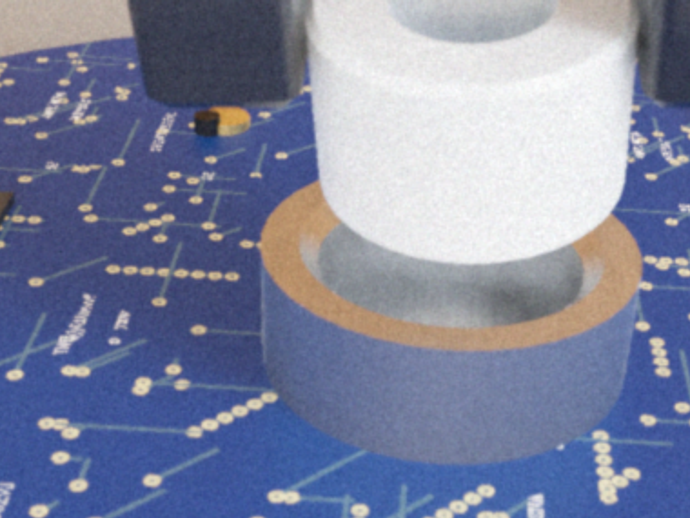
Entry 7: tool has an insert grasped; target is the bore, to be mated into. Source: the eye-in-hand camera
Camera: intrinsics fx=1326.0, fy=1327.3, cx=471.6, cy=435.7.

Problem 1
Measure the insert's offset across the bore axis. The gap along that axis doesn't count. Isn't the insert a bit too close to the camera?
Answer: Yes
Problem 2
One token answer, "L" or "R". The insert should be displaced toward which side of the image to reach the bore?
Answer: L
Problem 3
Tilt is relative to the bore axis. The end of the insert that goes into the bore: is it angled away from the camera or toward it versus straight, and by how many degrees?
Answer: Away from the camera, 9°
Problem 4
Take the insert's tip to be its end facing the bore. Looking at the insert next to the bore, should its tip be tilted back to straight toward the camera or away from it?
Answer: Its tip should be tilted back toward the camera.
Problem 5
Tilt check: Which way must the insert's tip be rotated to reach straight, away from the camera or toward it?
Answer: The tip must be rotated 9° toward the camera.
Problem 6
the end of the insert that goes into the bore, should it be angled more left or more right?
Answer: left
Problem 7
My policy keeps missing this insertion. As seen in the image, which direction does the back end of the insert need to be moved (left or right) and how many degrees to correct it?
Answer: Right, 4 degrees
